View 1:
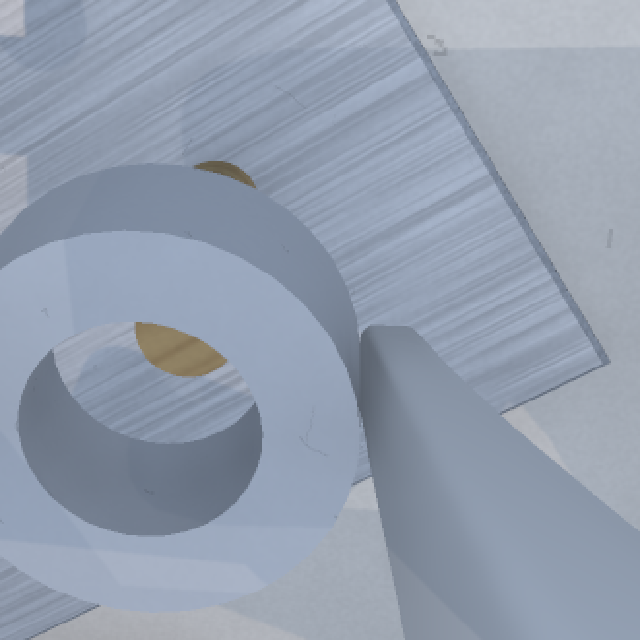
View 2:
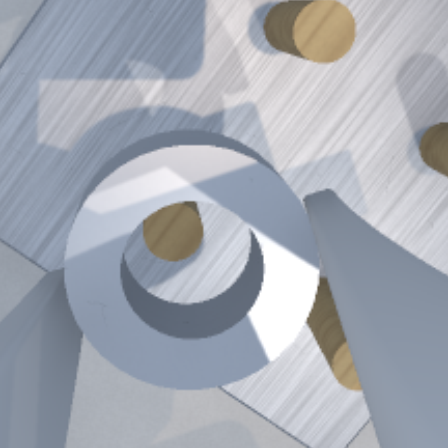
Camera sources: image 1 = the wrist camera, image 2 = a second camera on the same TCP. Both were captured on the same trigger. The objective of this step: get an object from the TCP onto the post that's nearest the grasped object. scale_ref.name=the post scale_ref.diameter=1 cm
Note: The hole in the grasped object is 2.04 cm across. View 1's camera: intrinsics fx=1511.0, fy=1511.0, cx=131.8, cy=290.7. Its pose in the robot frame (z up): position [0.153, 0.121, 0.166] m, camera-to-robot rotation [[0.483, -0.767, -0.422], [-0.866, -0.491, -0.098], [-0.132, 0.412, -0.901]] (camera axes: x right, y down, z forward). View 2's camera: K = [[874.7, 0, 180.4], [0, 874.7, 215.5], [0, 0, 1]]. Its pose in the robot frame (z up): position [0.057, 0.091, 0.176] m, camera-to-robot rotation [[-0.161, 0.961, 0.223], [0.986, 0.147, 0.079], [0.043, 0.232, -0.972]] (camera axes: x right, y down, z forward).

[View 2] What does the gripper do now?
It's lined up and straight, so guide it straight on.
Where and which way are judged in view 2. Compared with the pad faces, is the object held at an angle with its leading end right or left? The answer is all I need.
left
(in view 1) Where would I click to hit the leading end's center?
(161, 347)
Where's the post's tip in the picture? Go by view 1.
(186, 330)
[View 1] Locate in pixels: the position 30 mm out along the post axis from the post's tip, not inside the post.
(147, 499)
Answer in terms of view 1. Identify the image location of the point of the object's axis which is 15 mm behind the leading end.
(140, 428)
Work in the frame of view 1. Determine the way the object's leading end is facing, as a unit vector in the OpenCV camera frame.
[0.13, -0.41, 0.90]
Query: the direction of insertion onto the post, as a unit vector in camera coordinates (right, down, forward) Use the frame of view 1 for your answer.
[0.13, -0.41, 0.90]
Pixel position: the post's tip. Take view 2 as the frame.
(173, 232)
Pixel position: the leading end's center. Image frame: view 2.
(186, 242)
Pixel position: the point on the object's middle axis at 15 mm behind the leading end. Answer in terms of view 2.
(192, 269)
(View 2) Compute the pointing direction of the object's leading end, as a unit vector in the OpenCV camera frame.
[-0.04, -0.23, 0.97]
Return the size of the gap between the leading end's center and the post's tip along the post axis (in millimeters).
6 mm
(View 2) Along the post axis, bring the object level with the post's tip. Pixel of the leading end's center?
(185, 233)
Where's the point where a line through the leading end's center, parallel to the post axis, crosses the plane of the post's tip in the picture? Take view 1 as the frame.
(168, 321)
